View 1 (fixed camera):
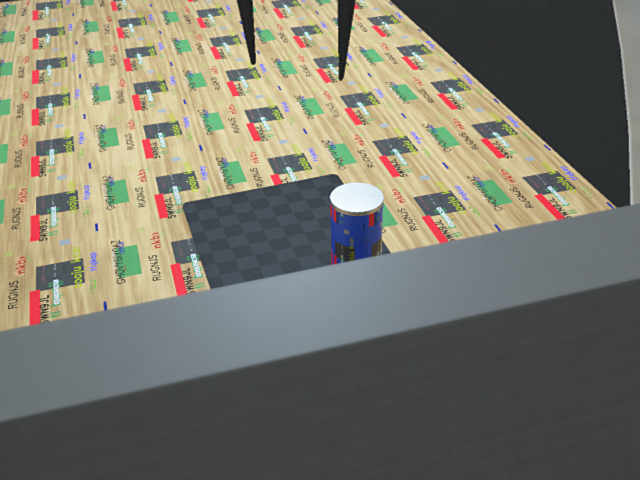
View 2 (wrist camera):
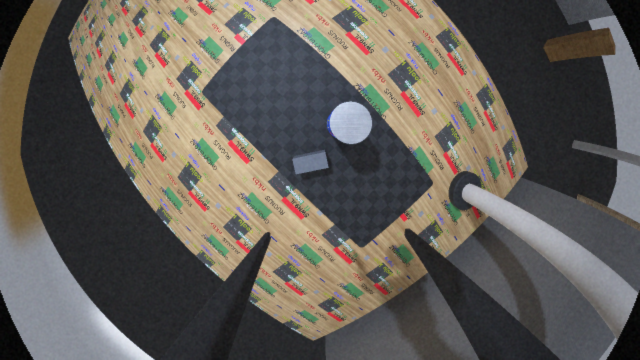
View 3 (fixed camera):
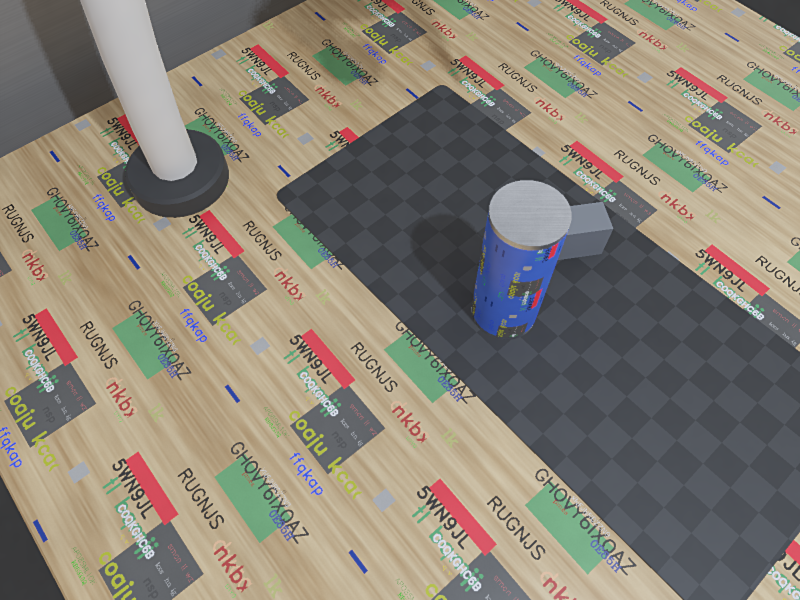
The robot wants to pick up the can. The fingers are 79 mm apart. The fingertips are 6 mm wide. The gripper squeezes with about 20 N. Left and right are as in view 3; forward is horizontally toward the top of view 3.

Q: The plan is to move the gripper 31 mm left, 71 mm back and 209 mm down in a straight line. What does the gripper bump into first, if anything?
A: Nothing
